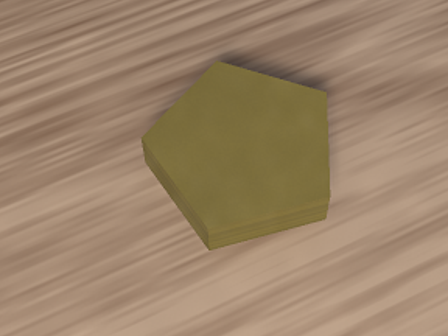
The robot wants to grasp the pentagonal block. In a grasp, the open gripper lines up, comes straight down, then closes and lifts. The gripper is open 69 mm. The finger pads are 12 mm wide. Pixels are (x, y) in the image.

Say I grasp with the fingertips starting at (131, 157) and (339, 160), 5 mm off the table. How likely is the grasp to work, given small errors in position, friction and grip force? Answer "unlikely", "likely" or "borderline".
likely
